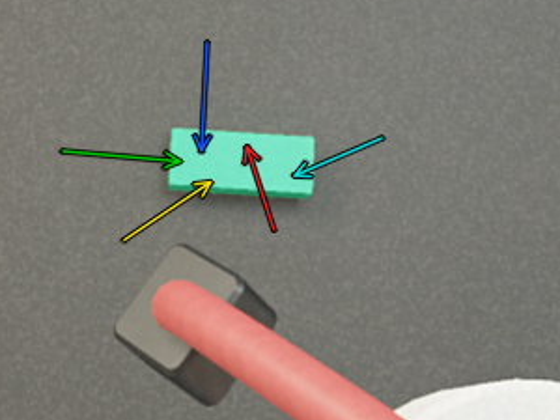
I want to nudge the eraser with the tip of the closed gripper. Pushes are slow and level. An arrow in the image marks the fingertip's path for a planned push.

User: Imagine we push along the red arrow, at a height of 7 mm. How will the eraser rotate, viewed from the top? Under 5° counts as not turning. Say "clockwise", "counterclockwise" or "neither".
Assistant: counterclockwise
